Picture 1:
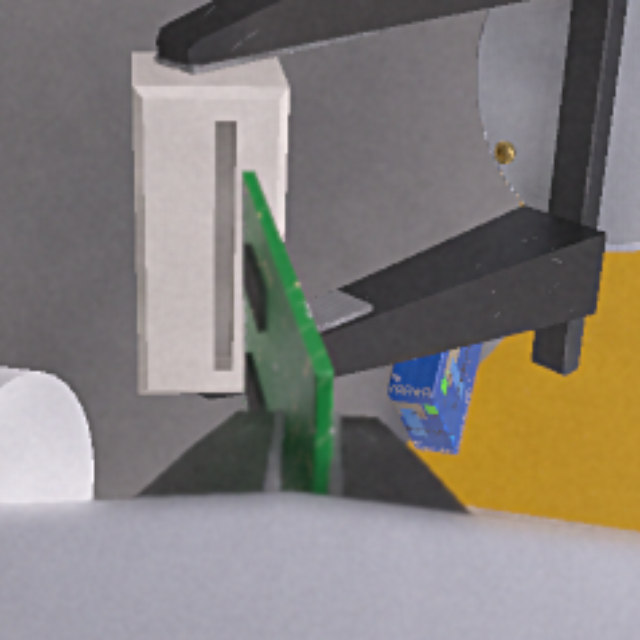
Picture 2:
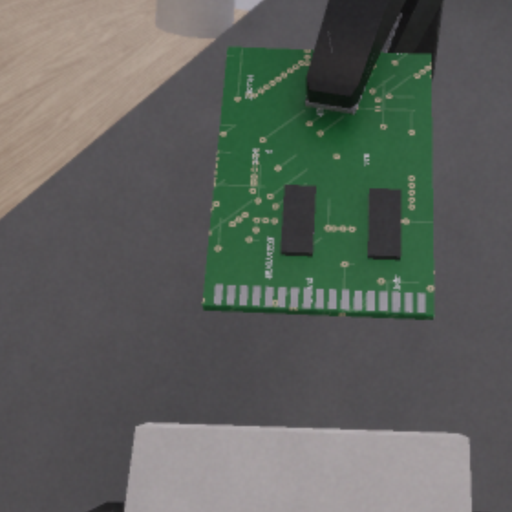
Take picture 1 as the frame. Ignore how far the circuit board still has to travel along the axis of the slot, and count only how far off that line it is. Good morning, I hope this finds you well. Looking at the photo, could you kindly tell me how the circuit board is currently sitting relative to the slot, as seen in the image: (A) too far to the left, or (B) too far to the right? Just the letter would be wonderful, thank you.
B

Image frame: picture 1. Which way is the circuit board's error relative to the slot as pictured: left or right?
Right

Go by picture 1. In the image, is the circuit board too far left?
No

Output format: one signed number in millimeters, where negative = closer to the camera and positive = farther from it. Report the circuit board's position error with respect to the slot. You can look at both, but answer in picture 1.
-1.1

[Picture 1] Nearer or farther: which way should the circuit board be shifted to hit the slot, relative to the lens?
Farther

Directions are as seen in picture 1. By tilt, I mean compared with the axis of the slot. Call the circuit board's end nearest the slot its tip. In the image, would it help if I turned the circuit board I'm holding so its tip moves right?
Yes

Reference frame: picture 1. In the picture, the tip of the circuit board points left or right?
left

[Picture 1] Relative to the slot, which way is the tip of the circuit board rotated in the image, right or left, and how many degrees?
Left, 2 degrees
